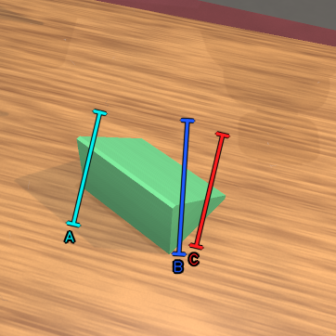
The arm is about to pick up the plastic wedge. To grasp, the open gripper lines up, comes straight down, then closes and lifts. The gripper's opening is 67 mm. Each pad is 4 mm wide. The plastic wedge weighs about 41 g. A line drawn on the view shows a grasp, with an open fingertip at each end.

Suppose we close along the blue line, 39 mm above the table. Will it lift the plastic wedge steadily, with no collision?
No.
